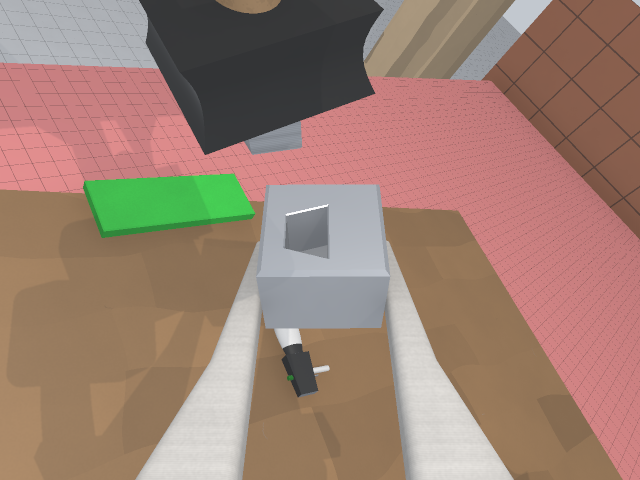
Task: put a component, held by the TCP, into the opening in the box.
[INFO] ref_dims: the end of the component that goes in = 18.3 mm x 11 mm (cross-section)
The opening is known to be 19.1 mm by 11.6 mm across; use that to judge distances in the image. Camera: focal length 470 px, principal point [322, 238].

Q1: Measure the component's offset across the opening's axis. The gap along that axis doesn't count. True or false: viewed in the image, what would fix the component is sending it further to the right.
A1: True

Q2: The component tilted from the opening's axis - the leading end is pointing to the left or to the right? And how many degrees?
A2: 1 degree right

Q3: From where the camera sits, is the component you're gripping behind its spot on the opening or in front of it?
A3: Behind

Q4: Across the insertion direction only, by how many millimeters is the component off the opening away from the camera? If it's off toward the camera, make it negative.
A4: +6.1 mm

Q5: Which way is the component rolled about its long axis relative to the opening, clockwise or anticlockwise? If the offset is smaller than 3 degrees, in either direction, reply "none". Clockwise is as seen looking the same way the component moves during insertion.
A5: Anticlockwise

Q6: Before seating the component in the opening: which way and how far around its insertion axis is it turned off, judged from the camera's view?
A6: counterclockwise 27°

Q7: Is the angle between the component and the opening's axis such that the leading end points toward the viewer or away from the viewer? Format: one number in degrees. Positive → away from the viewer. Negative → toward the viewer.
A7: 6

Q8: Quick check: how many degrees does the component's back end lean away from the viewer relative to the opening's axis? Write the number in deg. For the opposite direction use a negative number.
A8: -6
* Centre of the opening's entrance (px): [306, 230]
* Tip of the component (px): [264, 132]
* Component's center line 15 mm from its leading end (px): [256, 78]
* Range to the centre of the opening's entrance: 12.9 cm
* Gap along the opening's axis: 28.9 mm
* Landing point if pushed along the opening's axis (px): [274, 216]
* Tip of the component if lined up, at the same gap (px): [303, 146]
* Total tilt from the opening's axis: 6 degrees
